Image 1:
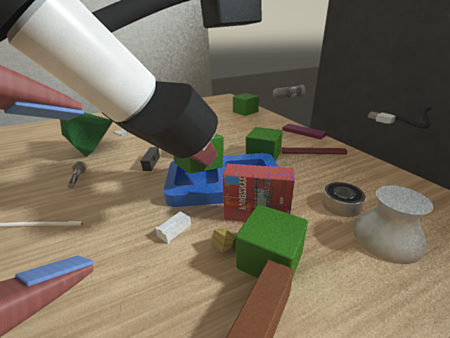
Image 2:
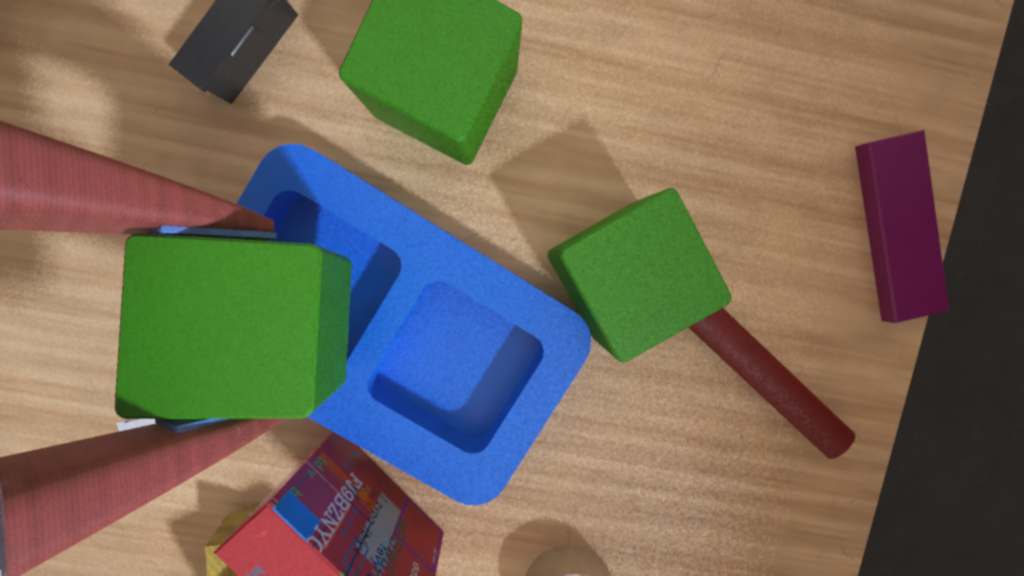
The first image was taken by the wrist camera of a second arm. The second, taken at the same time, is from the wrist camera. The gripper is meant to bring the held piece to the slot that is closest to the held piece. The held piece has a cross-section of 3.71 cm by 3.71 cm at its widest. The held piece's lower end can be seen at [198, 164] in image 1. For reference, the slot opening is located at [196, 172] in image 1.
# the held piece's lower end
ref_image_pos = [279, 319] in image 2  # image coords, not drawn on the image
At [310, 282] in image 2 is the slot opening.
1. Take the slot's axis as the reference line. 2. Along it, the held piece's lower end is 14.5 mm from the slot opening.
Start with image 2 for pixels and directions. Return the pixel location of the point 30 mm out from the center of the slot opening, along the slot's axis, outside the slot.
[253, 290]
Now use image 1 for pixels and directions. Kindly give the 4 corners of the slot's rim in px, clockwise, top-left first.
[177, 164], [216, 161], [219, 182], [173, 186]
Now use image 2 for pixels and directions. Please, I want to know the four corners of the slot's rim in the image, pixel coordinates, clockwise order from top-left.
[282, 182], [408, 259], [336, 378], [211, 305]
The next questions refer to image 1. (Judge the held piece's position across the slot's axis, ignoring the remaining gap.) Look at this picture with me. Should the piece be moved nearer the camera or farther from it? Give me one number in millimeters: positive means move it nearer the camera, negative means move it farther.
-9.4 mm
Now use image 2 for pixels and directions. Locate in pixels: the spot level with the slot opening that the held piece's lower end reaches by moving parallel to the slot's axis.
[303, 312]
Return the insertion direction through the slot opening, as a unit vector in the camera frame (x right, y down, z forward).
[-0.03, -0.08, 1.00]
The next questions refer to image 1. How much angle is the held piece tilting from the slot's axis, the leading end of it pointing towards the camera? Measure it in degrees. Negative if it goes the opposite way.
+8
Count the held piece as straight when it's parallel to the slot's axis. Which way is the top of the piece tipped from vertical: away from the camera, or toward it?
away
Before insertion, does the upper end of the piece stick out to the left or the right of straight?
right
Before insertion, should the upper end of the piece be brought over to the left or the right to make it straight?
left
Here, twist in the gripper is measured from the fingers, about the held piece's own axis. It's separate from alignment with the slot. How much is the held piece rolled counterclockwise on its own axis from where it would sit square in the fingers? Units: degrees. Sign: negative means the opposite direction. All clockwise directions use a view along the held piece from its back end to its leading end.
-7
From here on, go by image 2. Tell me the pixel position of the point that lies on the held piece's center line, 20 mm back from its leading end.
[244, 324]
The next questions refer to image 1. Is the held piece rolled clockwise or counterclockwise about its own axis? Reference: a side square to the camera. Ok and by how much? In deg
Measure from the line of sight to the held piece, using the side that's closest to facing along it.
27° counterclockwise
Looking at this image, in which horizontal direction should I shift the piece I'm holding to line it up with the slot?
To the left.
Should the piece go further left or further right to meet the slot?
left
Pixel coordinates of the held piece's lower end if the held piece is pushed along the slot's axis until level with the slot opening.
[199, 177]
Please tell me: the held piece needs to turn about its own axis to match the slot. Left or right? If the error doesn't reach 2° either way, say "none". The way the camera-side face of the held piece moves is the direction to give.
Left
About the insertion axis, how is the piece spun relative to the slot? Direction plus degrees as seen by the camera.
CCW 29°
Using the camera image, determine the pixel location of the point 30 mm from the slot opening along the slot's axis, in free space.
[193, 146]
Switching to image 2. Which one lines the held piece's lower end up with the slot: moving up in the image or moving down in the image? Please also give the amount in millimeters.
8.7 mm up
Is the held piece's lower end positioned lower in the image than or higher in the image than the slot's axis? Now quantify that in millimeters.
8.7 mm lower
